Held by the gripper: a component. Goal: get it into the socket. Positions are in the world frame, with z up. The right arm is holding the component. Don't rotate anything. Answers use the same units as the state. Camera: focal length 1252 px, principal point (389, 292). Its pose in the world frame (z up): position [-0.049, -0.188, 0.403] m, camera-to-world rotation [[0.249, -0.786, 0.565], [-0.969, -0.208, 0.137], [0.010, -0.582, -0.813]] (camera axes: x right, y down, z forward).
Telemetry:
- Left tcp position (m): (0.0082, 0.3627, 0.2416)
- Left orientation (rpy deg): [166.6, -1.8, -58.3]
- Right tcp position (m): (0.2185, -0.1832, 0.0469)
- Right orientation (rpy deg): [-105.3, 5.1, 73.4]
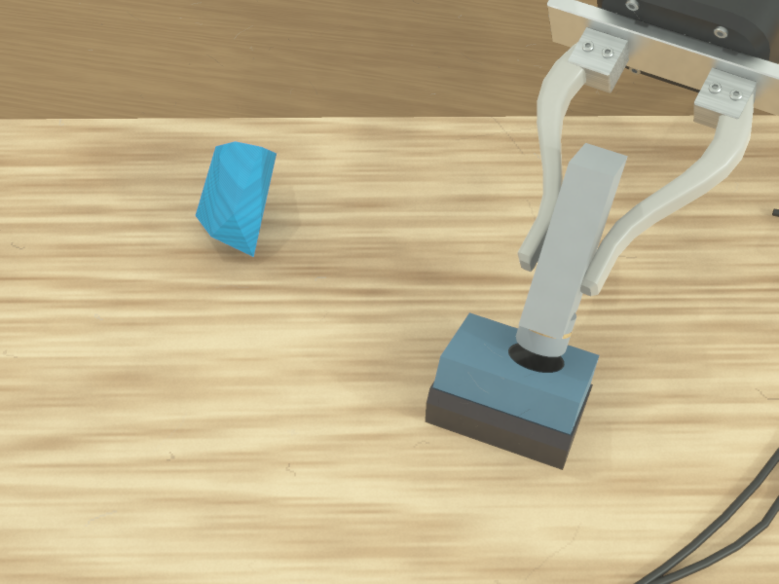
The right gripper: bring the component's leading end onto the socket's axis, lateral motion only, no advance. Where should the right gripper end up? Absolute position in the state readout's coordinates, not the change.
(0.2158, -0.1830, 0.0484)
